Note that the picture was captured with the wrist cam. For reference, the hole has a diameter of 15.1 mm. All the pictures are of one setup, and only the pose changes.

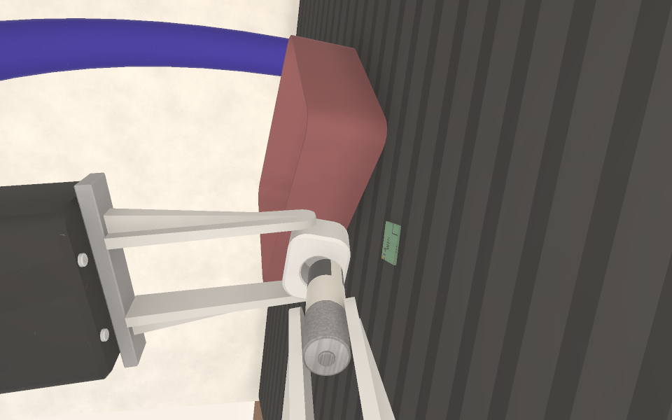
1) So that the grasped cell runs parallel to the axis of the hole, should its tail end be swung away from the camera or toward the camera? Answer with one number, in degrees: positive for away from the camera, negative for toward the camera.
0
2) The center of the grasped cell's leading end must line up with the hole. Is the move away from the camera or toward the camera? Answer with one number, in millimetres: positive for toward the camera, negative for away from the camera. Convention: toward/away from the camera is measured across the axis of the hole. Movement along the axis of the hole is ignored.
-3.1
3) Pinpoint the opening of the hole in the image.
(318, 273)
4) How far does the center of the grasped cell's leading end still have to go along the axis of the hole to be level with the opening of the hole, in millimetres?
6.3 mm

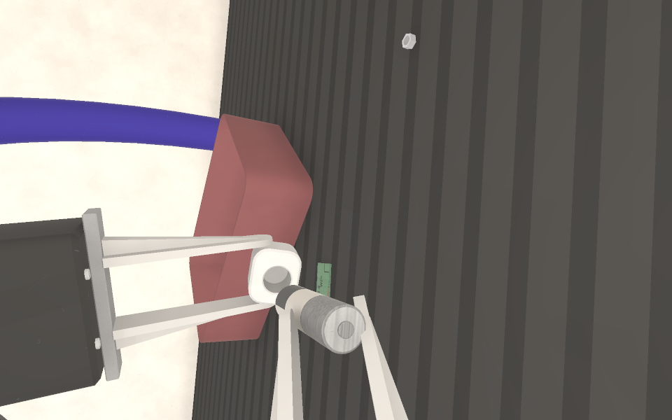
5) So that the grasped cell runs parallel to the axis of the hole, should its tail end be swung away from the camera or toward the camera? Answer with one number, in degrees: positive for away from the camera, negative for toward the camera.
8
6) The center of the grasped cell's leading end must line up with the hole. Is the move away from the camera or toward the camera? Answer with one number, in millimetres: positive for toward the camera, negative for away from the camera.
-8.8
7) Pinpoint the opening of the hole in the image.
(277, 280)
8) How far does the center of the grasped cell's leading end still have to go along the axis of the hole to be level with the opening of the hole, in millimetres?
57.3 mm

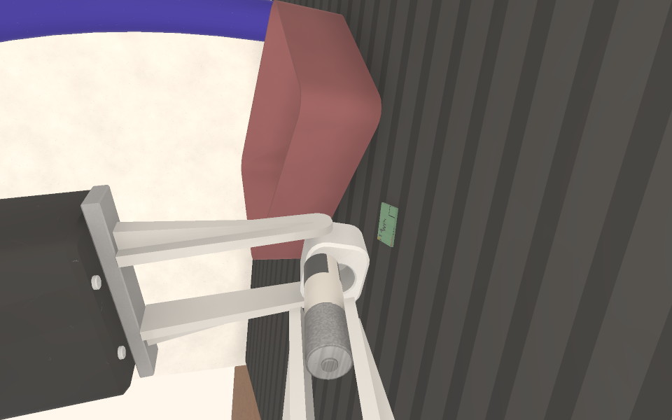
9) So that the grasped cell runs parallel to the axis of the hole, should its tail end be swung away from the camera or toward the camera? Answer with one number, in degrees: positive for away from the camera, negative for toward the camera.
0
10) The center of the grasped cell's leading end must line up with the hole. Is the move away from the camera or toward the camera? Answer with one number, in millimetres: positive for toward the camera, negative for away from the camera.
-8.7
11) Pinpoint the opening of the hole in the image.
(337, 279)
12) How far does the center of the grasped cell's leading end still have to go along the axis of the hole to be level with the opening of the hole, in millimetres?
2.5 mm

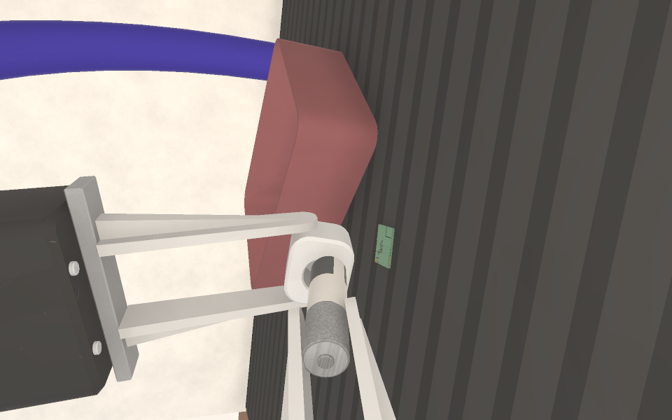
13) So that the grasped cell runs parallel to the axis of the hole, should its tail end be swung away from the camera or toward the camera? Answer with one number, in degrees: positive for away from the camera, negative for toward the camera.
-3
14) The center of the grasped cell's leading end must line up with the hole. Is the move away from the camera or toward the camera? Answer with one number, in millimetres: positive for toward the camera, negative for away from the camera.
-3.2
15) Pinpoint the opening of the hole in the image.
(321, 277)
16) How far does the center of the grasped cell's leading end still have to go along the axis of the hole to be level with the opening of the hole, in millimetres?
1.3 mm

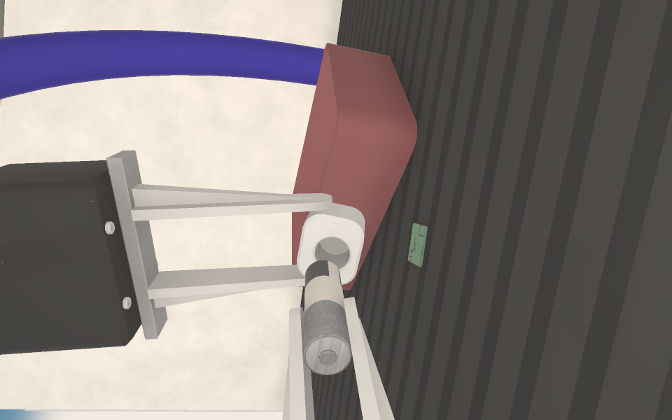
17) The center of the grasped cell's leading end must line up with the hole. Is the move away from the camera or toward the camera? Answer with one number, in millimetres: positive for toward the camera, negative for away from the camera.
5.5
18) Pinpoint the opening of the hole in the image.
(332, 254)
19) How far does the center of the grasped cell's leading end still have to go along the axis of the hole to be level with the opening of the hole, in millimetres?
10.4 mm

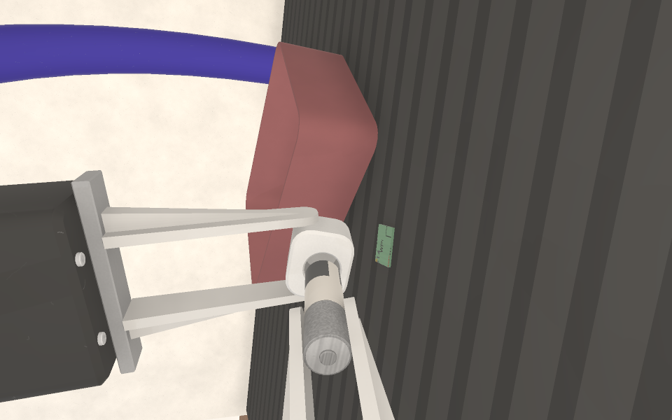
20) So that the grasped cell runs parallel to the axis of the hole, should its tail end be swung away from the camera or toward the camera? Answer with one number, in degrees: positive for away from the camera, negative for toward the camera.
0
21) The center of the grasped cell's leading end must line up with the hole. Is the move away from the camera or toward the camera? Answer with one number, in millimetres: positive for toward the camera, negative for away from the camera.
0.0
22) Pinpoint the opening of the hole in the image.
(322, 270)
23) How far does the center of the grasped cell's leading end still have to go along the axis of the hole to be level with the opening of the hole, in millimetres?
4.9 mm

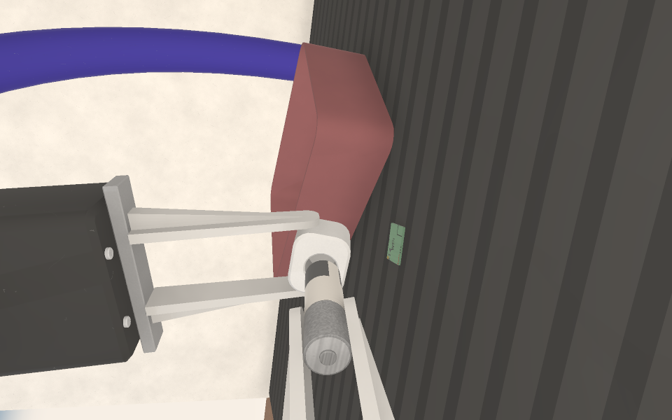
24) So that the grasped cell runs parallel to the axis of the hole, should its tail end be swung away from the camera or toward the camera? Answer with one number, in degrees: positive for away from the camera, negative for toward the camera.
2
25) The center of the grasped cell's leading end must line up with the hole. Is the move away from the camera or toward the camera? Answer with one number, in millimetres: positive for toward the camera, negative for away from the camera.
-7.8
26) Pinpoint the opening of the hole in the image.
(320, 269)
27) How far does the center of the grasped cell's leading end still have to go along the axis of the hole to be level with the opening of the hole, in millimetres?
19.7 mm

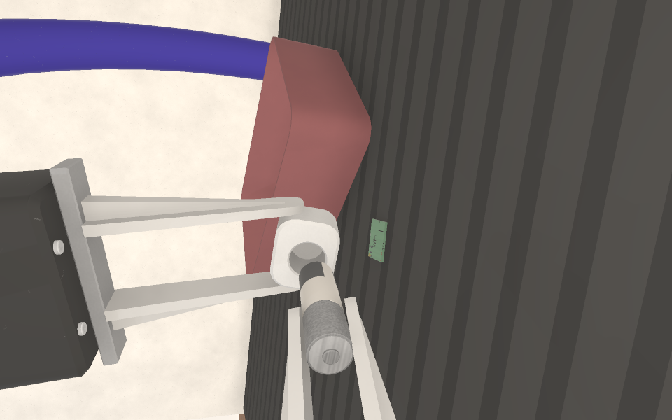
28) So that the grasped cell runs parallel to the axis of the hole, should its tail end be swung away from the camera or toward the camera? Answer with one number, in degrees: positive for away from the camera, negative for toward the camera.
1
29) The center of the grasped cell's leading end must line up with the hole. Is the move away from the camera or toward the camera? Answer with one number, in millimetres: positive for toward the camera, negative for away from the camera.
5.5
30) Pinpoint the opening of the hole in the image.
(307, 260)
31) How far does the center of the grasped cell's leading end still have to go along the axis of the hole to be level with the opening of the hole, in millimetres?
4.5 mm
